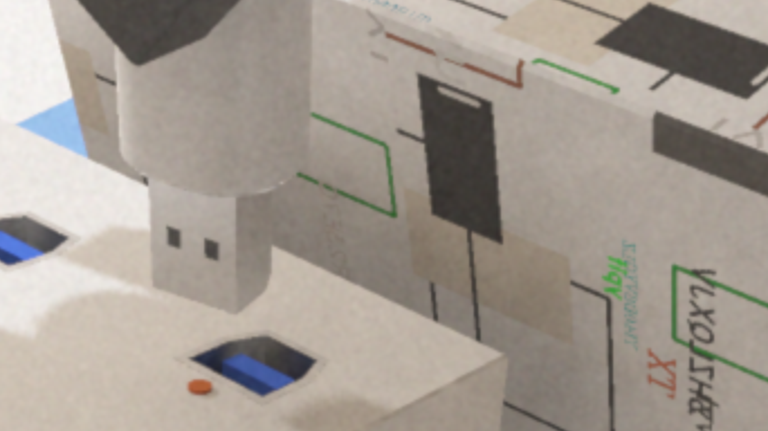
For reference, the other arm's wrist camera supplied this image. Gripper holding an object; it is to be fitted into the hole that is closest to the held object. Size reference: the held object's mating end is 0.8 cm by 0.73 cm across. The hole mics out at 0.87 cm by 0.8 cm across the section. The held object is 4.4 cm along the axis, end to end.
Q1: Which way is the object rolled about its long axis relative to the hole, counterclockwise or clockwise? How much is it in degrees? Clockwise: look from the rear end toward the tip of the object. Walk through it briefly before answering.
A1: Across its tip, its midline runs from (178, 270) to (261, 297)
Matched to the hole, that would run from (185, 265) to (254, 301)
So it's rolled about 13° counterclockwise
Answer: 13° counterclockwise
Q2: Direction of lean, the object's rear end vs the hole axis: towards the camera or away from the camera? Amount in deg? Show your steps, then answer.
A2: Tip at (219, 283)
20 mm back along its center line: (215, 65)
If it were straight, that would be at (227, 58)
The difference has a component of 7.5 px towards the camera
At about 4.5 px/mm, that's 7.5 / 4.5 = 1.7 mm
Its rear end leans asin(1.7 / 20) = 5° that way, so its tip points away from the camera
Answer: 5° towards
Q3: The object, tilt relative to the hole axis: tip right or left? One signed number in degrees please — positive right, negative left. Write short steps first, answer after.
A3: Tip at (219, 283)
20 mm back along its center line: (215, 65)
If it were straight, that would be at (227, 58)
The difference has a component of 11.4 px left
At about 13.25 px/mm, that's 11.4 / 13.25 = 0.9 mm
Its rear end leans asin(0.9 / 20) = 3° that way, so its tip points right
Answer: +3
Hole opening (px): (258, 362)
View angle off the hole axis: 61°
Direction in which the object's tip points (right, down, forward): [-0.14, 0.82, 0.55]
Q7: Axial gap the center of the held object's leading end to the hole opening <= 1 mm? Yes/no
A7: No
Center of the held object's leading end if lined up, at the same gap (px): (262, 286)
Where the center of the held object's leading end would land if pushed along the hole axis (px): (216, 360)
